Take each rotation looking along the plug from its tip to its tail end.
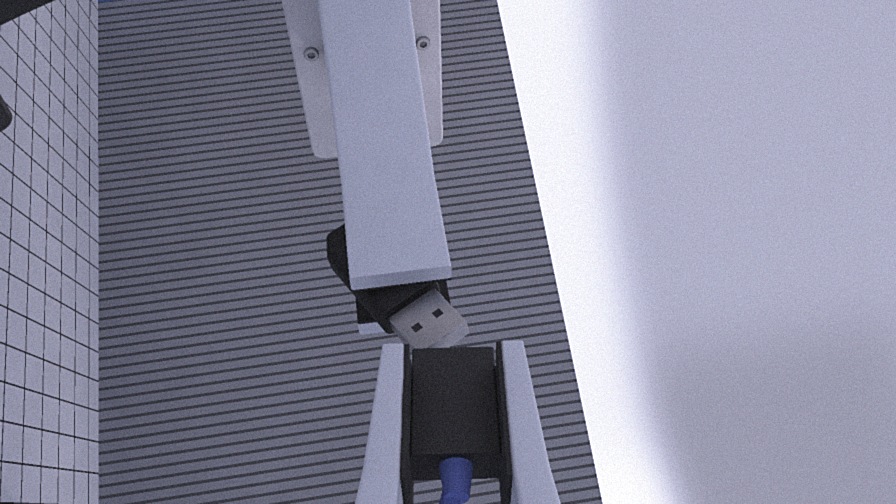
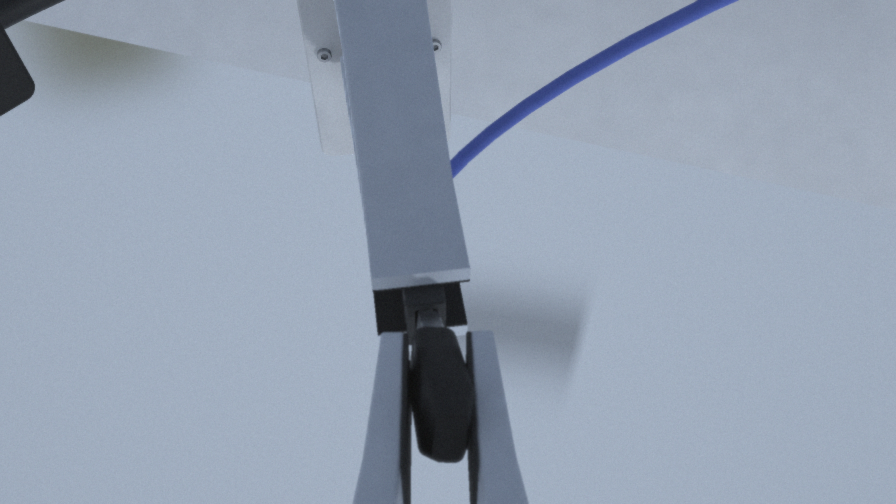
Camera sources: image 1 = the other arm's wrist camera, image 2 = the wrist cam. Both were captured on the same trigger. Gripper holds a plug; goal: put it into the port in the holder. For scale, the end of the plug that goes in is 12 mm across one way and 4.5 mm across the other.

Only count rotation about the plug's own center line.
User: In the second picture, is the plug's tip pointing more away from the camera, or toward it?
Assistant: away
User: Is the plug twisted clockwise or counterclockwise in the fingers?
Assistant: counterclockwise
